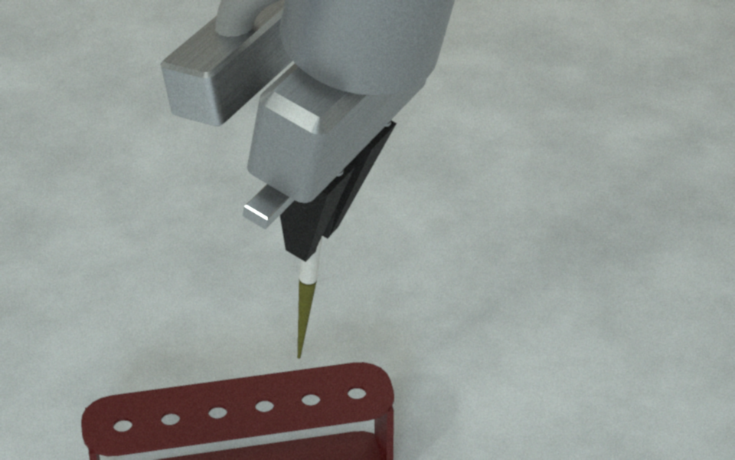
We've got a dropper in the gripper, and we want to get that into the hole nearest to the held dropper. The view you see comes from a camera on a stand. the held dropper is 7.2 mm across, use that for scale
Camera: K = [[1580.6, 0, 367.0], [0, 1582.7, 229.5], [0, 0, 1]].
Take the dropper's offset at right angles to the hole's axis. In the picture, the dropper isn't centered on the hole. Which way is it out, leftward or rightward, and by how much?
Leftward, 4.4 mm

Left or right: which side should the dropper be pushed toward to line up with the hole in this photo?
right

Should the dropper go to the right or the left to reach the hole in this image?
The right

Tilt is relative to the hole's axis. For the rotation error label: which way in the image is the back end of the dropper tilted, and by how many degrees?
Right, 6°

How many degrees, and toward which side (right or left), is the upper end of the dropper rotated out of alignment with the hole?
6° to the right

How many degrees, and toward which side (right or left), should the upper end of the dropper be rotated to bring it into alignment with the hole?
6° to the left
